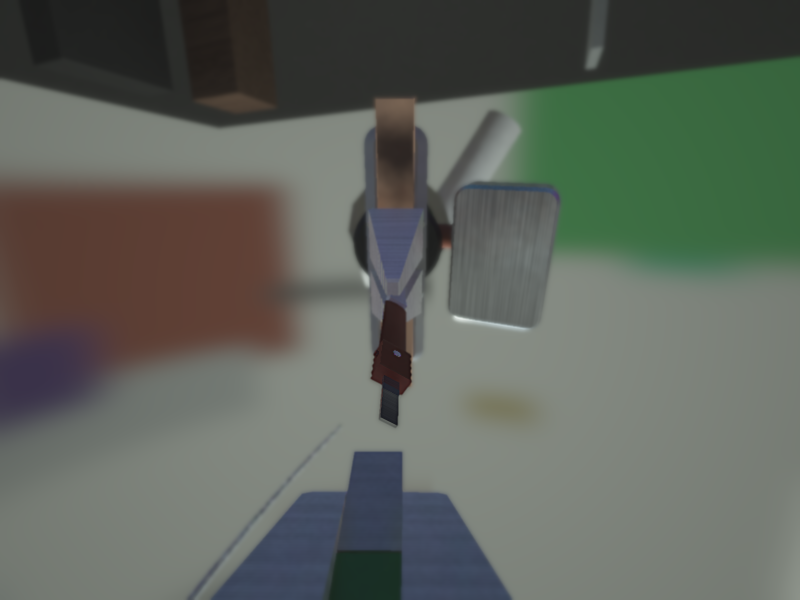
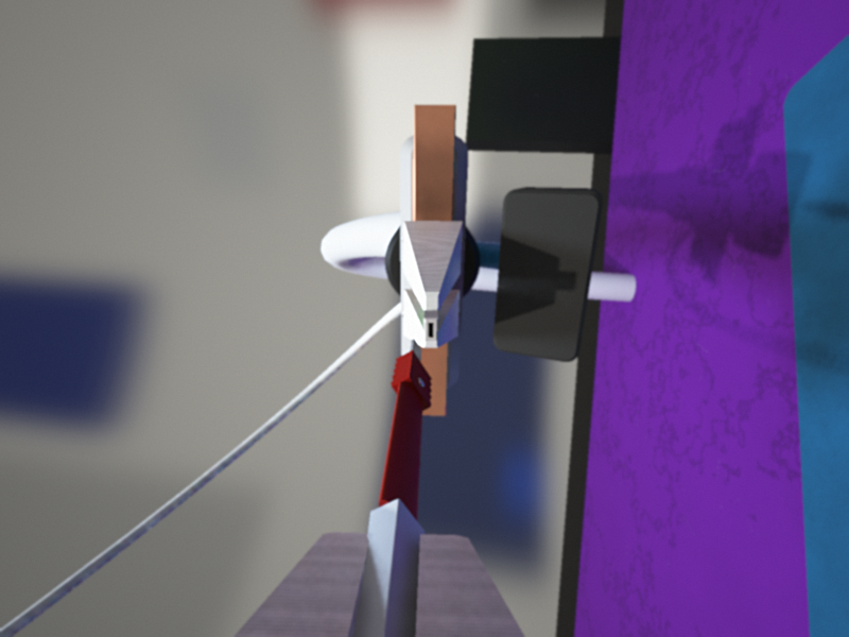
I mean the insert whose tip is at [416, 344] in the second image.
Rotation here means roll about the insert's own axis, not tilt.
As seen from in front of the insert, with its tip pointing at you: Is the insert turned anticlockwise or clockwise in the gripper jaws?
clockwise

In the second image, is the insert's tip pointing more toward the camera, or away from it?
away

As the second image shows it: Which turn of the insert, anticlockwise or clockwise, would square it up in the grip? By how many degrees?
clockwise, 31.7°

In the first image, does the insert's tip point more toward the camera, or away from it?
toward
